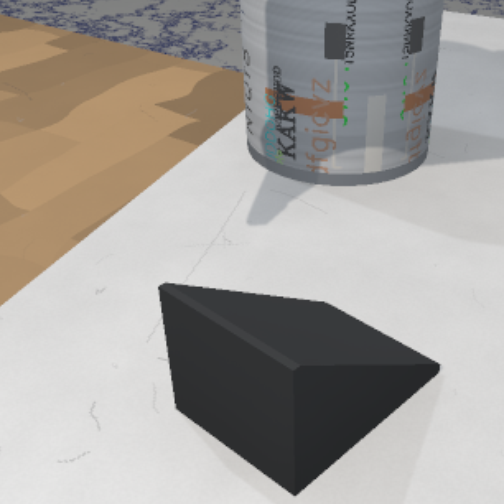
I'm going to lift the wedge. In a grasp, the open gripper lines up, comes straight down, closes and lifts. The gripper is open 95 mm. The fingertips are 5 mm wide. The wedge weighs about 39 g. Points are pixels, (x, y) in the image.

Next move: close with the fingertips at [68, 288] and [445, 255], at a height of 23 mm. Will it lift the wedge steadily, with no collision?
No.
